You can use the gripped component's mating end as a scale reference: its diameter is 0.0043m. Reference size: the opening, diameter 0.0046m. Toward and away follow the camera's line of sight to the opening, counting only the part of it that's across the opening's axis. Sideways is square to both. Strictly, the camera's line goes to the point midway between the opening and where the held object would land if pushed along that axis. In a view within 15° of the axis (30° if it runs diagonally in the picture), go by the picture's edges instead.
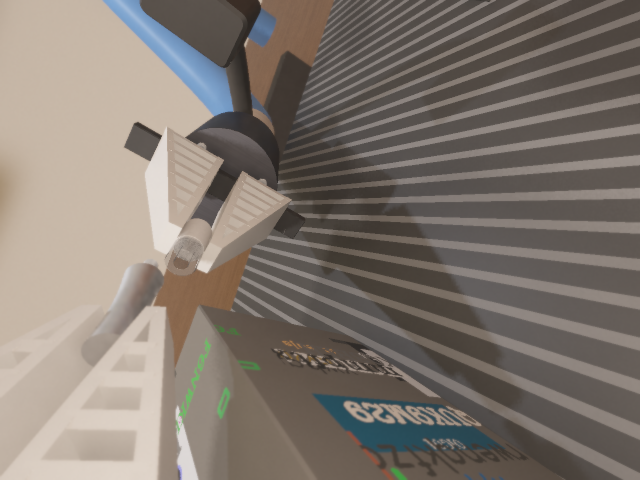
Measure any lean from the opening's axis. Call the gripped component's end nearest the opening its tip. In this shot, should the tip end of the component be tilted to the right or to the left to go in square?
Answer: It should be tilted to the right.

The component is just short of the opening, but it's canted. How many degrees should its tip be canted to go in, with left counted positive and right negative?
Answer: -5°

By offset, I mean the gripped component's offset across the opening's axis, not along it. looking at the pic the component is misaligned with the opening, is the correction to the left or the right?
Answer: to the right

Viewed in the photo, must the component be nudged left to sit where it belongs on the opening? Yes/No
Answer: No

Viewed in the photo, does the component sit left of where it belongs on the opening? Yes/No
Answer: Yes

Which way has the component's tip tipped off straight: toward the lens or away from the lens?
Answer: Away from the lens, by 4°.
